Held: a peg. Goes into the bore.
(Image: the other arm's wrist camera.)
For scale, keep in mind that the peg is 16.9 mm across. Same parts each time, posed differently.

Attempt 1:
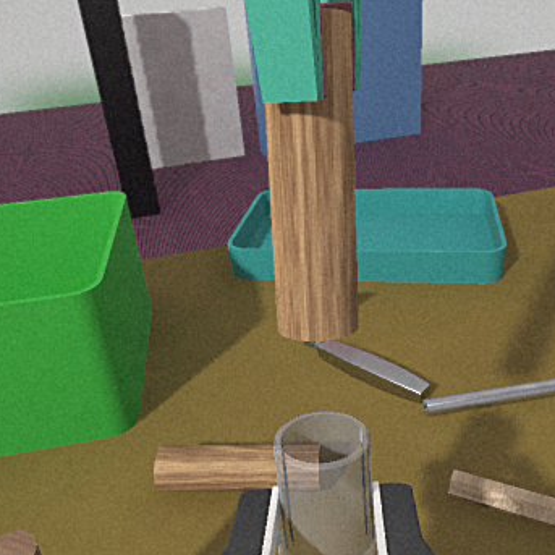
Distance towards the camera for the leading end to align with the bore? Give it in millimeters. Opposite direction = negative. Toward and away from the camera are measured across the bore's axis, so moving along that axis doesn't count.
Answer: 4.8

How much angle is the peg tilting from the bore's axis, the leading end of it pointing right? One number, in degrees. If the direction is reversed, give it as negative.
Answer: -1.9

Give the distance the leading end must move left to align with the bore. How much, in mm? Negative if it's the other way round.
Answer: 1.1
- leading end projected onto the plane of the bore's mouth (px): (325, 423)
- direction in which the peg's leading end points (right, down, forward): [0.04, 0.97, 0.23]

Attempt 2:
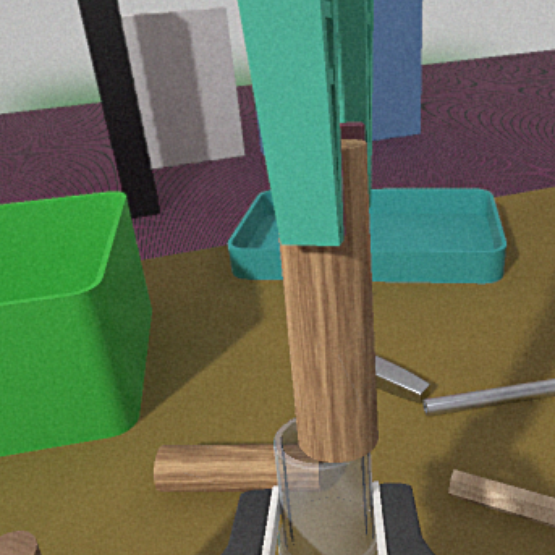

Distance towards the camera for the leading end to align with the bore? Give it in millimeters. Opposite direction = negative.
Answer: -2.4

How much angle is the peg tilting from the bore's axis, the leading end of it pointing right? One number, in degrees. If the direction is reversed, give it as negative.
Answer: 0.0

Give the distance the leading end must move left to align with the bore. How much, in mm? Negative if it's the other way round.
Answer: 3.5
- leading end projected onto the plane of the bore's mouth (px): (338, 442)
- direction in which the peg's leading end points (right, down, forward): [0.06, 0.94, 0.33]

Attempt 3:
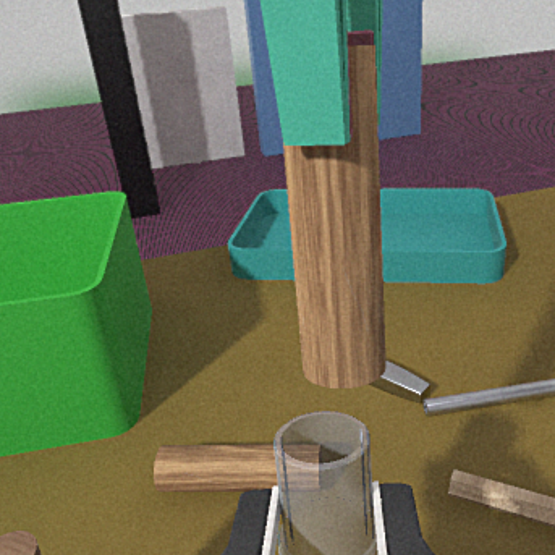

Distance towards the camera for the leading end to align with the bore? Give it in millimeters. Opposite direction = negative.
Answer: -1.4

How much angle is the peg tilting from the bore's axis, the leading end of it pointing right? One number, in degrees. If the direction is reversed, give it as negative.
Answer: 0.0

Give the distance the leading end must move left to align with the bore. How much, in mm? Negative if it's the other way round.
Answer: 5.8
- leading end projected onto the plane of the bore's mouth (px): (348, 439)
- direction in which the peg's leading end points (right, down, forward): [0.06, 0.94, 0.33]

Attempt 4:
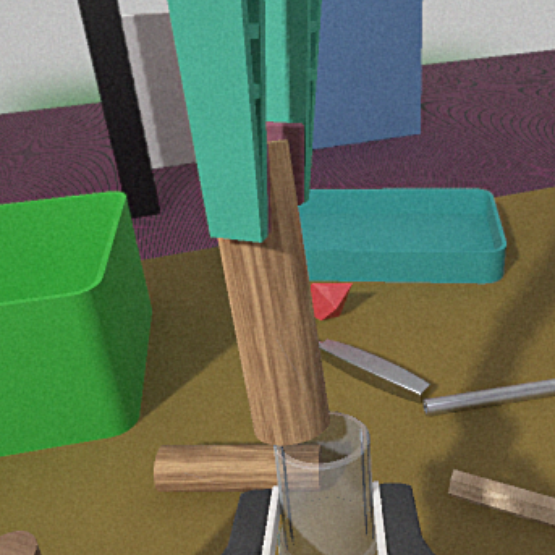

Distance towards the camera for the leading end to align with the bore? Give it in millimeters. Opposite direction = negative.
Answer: 4.4

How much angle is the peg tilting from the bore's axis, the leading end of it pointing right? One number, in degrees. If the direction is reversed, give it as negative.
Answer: 3.9

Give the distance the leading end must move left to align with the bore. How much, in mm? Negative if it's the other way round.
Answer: -6.0
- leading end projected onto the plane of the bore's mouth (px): (292, 428)
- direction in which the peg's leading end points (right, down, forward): [0.14, 0.96, 0.26]

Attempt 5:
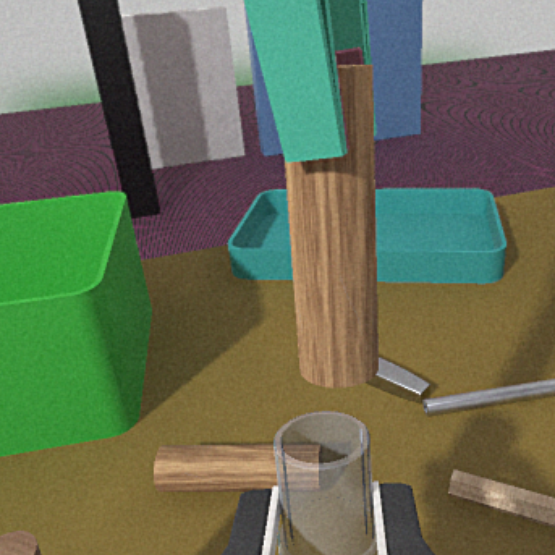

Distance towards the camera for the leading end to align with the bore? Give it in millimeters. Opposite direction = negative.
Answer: 4.2

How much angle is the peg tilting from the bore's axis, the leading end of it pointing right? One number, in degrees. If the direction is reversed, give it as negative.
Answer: -0.9

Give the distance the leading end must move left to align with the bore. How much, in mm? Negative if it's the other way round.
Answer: 4.8
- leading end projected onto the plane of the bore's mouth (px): (342, 424)
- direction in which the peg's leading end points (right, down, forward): [0.05, 0.94, 0.34]
